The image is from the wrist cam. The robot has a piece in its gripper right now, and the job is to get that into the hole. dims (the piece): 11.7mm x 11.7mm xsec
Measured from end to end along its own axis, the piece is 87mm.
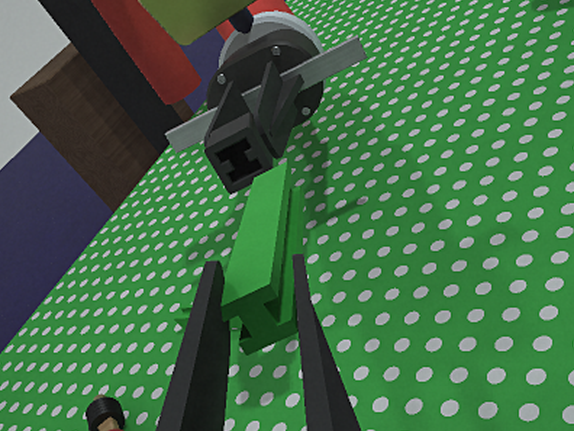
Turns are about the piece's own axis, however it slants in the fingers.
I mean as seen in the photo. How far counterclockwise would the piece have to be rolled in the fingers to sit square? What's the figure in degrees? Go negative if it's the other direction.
-24
